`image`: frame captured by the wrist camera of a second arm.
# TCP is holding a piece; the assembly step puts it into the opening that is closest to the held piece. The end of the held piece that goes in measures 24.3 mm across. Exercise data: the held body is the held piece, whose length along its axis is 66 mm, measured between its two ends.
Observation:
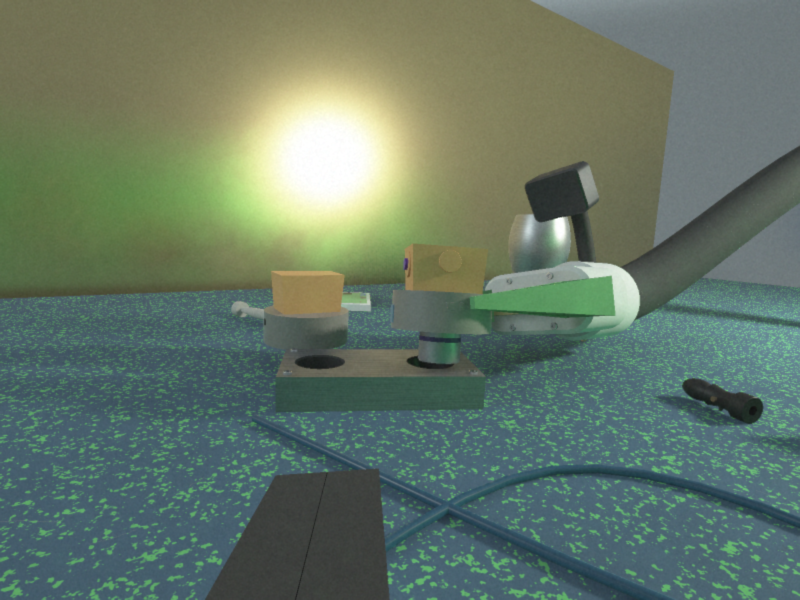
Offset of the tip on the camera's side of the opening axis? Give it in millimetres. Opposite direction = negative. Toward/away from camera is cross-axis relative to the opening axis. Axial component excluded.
11.8
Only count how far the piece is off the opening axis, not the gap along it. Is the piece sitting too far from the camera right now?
No
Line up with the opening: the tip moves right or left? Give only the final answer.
Left
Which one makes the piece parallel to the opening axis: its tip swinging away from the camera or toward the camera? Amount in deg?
Away, 9°
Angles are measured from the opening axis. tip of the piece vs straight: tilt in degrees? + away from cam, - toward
-9°
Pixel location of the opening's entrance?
(430, 361)
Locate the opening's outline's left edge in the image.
(407, 360)
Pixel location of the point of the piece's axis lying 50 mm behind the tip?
(443, 275)
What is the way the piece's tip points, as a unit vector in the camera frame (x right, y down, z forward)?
[-0.05, 1.00, -0.03]
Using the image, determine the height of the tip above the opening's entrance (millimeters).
4.4 mm
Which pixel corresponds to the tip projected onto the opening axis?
(430, 354)
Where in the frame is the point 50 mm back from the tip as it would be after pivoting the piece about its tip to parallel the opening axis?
(443, 275)
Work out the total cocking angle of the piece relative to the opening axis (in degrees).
9°
